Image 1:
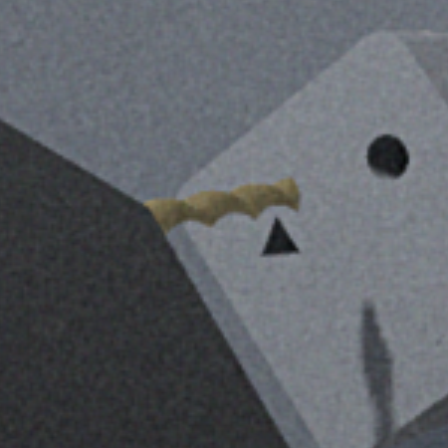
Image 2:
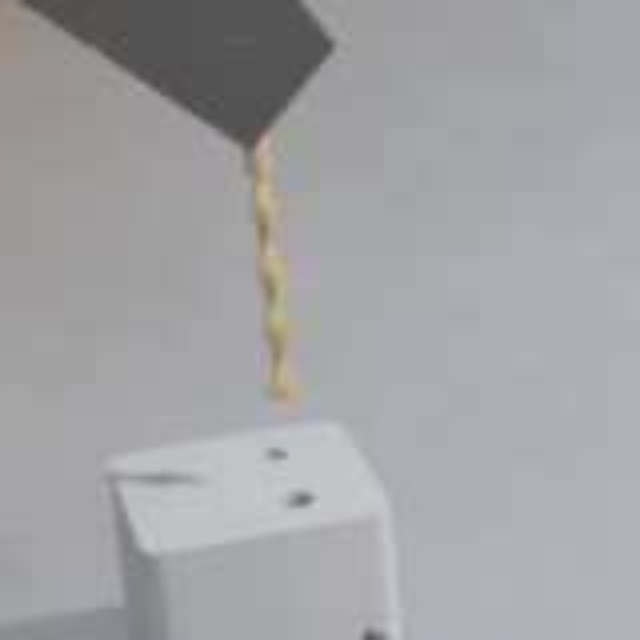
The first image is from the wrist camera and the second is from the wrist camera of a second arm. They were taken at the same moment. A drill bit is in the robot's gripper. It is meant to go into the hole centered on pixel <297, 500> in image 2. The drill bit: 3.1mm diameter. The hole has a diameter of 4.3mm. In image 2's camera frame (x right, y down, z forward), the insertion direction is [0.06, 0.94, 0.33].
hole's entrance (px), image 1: [387, 157]
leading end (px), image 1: [293, 194]
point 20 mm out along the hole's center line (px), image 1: [295, 166]
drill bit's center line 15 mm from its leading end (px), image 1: [211, 208]
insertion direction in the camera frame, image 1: [0.53, 0.12, 0.84]
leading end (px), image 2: [281, 397]
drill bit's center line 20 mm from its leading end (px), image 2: [265, 242]
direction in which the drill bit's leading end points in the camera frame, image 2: [0.08, 0.95, 0.29]
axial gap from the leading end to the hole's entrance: 11.5 mm
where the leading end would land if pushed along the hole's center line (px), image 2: [289, 482]
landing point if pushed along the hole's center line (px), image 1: [345, 188]
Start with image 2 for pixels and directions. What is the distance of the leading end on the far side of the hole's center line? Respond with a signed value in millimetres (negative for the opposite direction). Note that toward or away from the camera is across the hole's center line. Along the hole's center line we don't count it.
+5.2
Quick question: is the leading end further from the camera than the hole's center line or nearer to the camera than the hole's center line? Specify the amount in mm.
further, 5.2 mm
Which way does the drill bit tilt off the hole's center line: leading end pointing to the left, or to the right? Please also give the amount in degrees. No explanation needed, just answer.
right, 1 degree
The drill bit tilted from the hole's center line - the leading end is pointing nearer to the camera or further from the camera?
nearer
